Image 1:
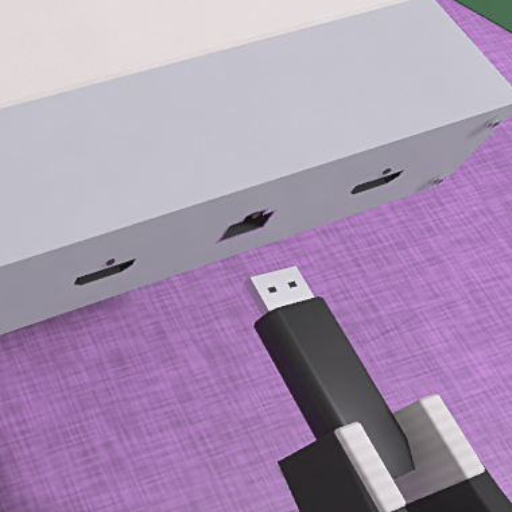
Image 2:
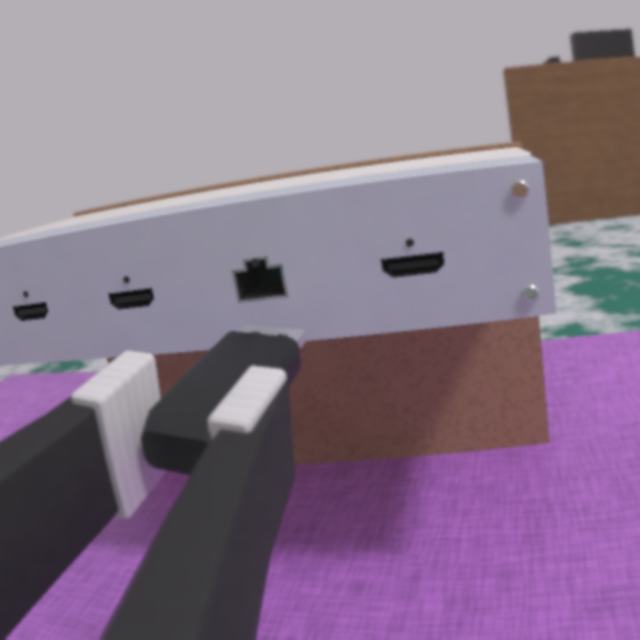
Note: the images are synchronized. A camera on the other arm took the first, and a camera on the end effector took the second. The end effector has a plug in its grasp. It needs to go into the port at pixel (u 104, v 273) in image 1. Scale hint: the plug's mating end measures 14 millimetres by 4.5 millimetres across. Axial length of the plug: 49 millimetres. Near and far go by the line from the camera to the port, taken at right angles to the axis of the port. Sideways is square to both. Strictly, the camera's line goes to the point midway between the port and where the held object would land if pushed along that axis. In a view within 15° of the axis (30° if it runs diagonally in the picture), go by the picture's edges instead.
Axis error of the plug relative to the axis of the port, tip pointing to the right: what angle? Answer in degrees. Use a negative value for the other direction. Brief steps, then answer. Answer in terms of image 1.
Tip at (267, 275)
30 mm back along its center line: (336, 396)
If it were straight, that would be at (343, 392)
The difference has a component of 6.8 px to the left
At about 4.82 px/mm, that's 6.8 / 4.82 = 1.4 mm
Its back end leans asin(1.4 / 30) = 3° that way, so its tip points to the right
Final answer: +3

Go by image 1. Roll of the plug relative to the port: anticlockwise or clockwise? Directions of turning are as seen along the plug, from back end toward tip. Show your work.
Across its tip, its midline runs from (244, 281) to (289, 269)
Matched to the port, that would run from (241, 283) to (292, 267)
So it's rolled about 11° clockwise
Final answer: clockwise

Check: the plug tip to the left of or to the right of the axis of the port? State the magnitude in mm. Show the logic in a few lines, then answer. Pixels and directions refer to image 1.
Tip at (267, 275), port at (104, 273)
Gap along the axis ≈ 8.9 mm
Pushed straight in, it lands at (246, 243)
Its miss has a component of 137.5 px to the right
Scale that way ≈ 4.58 px/mm
Offset = 137.5 / 4.58 = 30.0 mm
Final answer: 30.0 mm right

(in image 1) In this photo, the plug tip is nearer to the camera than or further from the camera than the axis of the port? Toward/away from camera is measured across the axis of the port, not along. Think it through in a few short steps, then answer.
Image 1: tip at (267, 275), port at (104, 273)
Image 2: tip at (275, 336), port at (131, 299)
Let g be the gap along the axis, d the offset away from image 1's camera, and s the offset to the right in image 1
s ≈ 30.0 mm
In image 1 it looks 17.7 mm out along the axis: 0.94 g + 0.34 d - 0.03 s = 17.7
In image 2 it looks 21.9 mm across the axis (down is positive): 0.97 d - 0.24 s = 21.9
Solving: g = 8.9 mm, d = 30.0 mm
Final answer: further

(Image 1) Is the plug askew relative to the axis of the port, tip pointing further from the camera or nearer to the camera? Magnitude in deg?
2° nearer

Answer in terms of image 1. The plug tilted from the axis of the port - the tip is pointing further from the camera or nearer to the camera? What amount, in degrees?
2° nearer

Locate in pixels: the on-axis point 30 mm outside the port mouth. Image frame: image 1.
(174, 400)

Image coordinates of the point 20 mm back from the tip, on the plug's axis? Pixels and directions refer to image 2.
(243, 375)

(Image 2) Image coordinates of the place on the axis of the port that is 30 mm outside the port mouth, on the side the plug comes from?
(63, 337)

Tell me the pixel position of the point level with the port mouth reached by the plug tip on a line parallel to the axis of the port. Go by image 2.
(287, 324)

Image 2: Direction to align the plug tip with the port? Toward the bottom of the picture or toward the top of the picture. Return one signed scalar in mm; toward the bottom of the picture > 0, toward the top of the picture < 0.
-26.9

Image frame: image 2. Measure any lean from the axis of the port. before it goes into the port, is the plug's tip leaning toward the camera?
yes

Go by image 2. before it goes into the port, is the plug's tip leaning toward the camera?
yes
